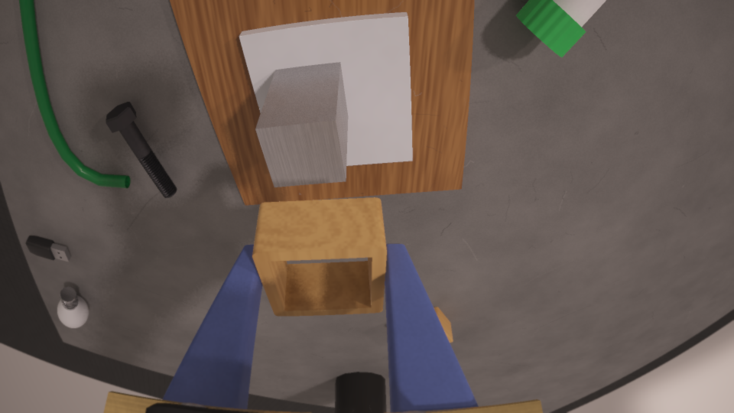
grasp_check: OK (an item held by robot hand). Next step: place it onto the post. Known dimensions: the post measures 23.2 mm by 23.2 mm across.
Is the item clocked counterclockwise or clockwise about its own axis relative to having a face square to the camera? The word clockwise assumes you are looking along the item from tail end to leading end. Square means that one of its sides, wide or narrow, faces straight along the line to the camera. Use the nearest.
Counterclockwise
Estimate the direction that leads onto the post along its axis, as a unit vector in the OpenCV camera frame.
[-0.02, -0.73, 0.69]
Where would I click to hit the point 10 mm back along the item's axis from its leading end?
(323, 268)
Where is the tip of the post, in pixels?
(302, 156)
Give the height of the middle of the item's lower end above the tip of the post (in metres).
0.024 m
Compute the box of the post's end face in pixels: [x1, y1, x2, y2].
[255, 120, 346, 187]
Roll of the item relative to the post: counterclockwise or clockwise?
Clockwise
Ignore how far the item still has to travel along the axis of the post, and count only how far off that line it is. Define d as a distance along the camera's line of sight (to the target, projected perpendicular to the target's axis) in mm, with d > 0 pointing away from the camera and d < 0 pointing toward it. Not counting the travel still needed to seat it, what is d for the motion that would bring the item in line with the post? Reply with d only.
-8
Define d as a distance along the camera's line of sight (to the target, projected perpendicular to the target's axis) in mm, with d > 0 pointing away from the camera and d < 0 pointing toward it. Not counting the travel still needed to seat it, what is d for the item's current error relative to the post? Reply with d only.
8
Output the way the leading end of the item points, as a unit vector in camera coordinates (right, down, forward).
[-0.06, -0.73, 0.68]
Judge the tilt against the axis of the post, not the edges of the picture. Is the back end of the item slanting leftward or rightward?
It slants rightward.
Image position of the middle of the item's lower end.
(324, 237)
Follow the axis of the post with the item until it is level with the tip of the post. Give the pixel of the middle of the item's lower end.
(328, 178)
